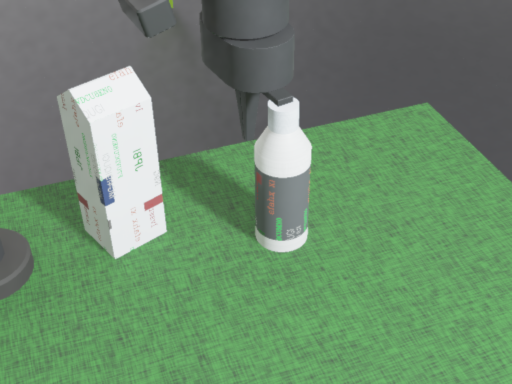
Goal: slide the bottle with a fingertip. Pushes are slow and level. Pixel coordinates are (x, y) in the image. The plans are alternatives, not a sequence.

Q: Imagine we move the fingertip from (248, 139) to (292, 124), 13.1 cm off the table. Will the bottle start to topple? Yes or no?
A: Yes

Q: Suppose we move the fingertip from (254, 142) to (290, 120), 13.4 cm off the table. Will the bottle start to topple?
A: Yes.
